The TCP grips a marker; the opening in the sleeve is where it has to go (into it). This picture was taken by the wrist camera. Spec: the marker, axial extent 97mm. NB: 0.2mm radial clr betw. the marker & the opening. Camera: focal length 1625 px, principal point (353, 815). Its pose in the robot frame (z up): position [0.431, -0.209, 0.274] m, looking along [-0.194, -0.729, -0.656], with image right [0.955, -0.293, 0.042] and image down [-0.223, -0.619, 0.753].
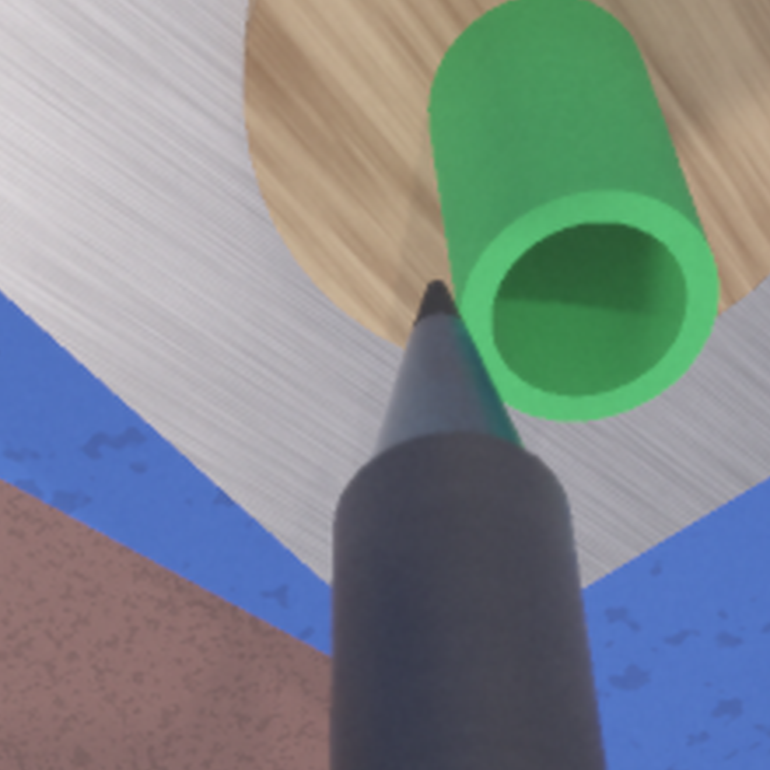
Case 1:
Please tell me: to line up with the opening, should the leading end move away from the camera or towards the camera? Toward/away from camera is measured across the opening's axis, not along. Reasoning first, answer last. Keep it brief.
Leading end at (436, 288), opening at (588, 313)
Gap along the axis ≈ 4.4 mm
Pushed straight in, it lands at (432, 262)
Its miss has a component of 86.7 px towards the camera
Scale that way ≈ 9.73 px/mm
Offset = 86.7 / 9.73 = 8.9 mm
=> Away

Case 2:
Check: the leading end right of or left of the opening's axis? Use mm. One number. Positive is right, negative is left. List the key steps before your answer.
Leading end at (436, 288), opening at (588, 313)
Gap along the axis ≈ 4.4 mm
Pushed straight in, it lands at (432, 262)
Its miss has a component of 143.6 px left
Scale that way ≈ 11.14 px/mm
Offset = 143.6 / 11.14 = 12.9 mm
=> -12.9

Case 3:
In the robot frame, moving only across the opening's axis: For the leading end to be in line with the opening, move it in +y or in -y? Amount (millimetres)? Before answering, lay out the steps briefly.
Move right ≈ 12.9 mm, along [1.00, -0.05, 0.00]
Move away from the camera ≈ 8.9 mm, along [-0.05, -1.00, 0.00]
y: 12.9 × -0.05 + 8.9 × -1.0 = -9.5 mm
=> -y, 9.5 mm

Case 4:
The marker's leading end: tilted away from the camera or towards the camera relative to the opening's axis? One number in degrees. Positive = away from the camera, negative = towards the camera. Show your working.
If it were straight, the marker would be seen about 31° from end-on
It's seen about 31° from end-on
Its back end leans 31 - 31 = 0°
=> 0

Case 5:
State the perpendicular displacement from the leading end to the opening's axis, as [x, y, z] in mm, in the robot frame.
[12.4, -9.6, 0.0]

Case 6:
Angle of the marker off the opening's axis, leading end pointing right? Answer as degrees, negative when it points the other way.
2

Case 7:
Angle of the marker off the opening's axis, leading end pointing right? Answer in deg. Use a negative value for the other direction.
2

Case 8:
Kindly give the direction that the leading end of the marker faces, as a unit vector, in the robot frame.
[0.04, -0.02, -1.00]

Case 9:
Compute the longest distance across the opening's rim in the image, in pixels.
202 px

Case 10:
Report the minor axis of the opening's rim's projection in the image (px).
168 px

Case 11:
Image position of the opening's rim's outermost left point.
(492, 336)

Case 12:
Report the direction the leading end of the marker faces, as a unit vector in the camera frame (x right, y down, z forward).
[0.00, -0.75, 0.66]

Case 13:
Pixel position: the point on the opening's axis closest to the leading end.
(595, 339)
